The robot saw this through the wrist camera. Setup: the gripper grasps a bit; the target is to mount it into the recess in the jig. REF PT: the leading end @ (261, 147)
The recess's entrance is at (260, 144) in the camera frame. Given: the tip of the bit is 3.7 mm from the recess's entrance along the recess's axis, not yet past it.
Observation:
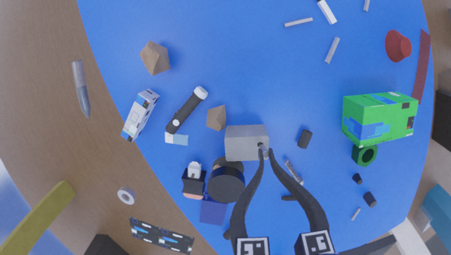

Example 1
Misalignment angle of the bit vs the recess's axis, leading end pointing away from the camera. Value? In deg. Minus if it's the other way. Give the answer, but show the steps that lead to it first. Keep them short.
Leading end at (261, 147)
30 mm back along its center line: (264, 153)
If it were straight, that would be at (265, 161)
The difference has a component of 7.9 px closer to the camera
At about 0.88 px/mm, that's 7.9 / 0.88 = 9.0 mm
Its tail end leans asin(9.0 / 30) = 17° that way, so its leading end points farther from the camera
Final answer: 17

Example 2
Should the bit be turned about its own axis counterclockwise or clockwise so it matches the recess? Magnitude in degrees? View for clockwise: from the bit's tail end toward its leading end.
Unclear from this view: somewhere between 12° clockwise and 30° counterclockwise. A closer look or another angle would help.

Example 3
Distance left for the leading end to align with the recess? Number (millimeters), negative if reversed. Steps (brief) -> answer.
Leading end at (261, 147), recess at (260, 144)
Gap along the axis ≈ 3.7 mm
Pushed straight in, it lands at (261, 145)
Its miss has a component of 0.9 px right
Scale that way ≈ 0.89 px/mm
Offset = 0.9 / 0.89 = 1.0 mm
Final answer: 1.0
